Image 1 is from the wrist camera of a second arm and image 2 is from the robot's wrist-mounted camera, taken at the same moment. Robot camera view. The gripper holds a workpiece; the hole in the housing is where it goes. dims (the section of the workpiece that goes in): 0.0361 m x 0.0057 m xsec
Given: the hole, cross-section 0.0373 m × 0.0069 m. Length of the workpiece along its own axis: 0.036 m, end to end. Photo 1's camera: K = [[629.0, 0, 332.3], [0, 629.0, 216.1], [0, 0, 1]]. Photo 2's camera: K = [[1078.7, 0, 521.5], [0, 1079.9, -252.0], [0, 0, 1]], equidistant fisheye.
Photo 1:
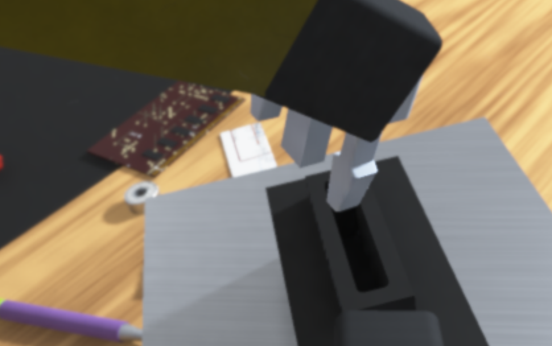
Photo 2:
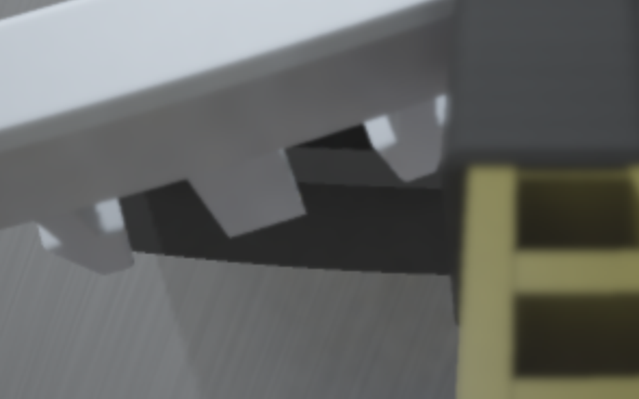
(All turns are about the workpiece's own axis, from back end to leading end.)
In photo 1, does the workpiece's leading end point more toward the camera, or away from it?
Away
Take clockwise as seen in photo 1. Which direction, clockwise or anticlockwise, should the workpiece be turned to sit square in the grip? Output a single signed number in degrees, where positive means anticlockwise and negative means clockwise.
-23.7
